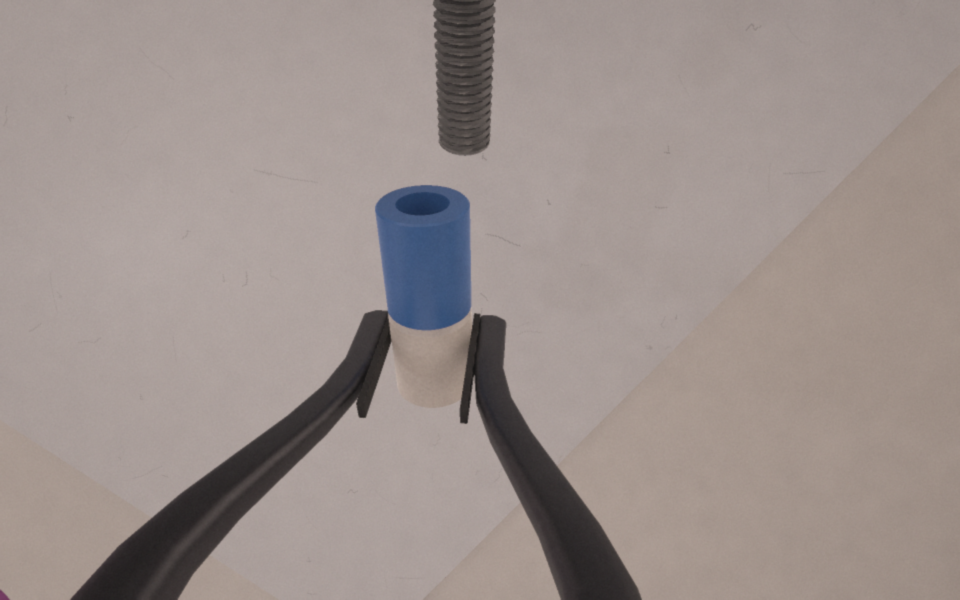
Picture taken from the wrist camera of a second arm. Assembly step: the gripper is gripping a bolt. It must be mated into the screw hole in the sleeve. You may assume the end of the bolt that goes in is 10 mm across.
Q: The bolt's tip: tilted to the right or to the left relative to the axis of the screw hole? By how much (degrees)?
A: 1° left
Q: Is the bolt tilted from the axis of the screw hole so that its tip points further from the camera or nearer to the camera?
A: further
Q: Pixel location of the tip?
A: (464, 142)
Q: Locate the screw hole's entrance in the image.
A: (422, 203)
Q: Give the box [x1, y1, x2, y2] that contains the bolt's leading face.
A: [439, 128, 489, 156]
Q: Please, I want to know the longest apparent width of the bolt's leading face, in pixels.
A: 50
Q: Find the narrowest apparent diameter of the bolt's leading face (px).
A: 28
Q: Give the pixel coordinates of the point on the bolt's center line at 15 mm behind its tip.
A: (464, 63)
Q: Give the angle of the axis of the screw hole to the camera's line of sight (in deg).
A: 65
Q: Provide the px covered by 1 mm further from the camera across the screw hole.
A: 2.1
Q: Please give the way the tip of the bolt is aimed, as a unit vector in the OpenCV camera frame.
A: [-0.03, 0.67, 0.74]
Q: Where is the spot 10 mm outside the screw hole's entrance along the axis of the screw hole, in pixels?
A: (419, 155)
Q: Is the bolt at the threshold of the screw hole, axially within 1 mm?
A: no
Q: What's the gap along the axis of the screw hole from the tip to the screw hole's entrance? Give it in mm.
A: 12.4 mm
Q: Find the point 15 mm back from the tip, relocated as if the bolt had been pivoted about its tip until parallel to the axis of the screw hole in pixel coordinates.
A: (462, 57)
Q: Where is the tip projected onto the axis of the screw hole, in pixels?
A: (418, 142)
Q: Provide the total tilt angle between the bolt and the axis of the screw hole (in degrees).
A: 13
